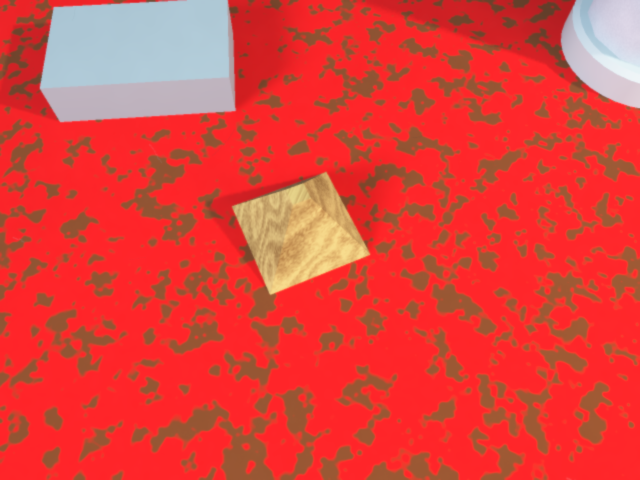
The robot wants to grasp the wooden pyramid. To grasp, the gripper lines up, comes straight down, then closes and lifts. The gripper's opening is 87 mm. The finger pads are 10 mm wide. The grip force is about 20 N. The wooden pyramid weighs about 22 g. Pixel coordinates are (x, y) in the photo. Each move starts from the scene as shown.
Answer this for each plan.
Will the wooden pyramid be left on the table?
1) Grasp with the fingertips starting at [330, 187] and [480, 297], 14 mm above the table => Yes.
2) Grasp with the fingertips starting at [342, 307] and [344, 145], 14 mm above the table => Yes.
